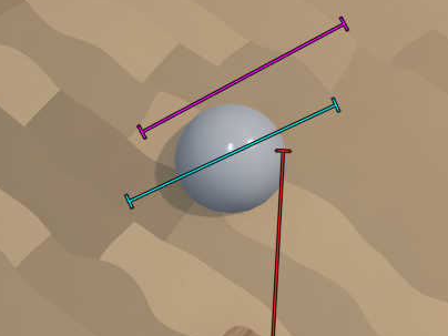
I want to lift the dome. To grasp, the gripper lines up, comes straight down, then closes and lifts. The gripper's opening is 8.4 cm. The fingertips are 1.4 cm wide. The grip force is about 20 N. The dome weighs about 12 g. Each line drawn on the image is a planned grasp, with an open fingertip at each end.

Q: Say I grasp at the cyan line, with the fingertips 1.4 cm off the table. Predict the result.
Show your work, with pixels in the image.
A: Open fingertips: (129, 201) and (335, 104)
Way in: clear.
The fingers overlap it by 0.8 cm from their tips.
They meet a corner or a slope.
That's too steep for friction to hold.
Answer: It slips out of the fingers as they lift.
